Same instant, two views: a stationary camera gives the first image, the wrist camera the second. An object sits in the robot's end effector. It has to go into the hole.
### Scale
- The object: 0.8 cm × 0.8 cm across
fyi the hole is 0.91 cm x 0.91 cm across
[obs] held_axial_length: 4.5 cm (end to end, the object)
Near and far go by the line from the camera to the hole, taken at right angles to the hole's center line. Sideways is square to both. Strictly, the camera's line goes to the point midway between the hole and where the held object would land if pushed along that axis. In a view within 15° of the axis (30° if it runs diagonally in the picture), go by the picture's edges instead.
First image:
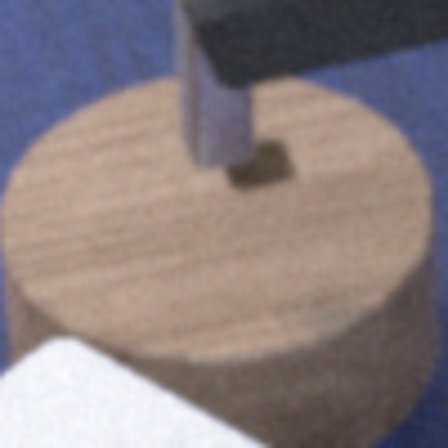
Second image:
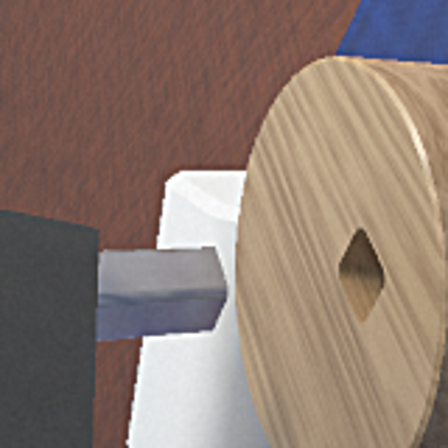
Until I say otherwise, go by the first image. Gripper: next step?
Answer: Move the object 4.9 mm right and 12.9 mm to the far side. Then slide it straight in.
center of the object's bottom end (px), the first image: (218, 146)
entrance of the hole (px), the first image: (258, 164)
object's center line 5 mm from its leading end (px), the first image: (217, 116)
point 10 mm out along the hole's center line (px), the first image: (255, 105)
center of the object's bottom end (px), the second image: (212, 288)
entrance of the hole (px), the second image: (360, 274)
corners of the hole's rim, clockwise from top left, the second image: (361, 220), (388, 278), (360, 330), (335, 270)
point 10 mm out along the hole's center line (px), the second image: (293, 277)
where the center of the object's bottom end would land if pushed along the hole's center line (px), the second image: (308, 284)
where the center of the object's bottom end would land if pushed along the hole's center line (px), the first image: (223, 233)

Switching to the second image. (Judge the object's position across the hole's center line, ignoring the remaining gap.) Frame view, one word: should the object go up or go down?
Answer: up

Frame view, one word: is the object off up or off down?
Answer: down
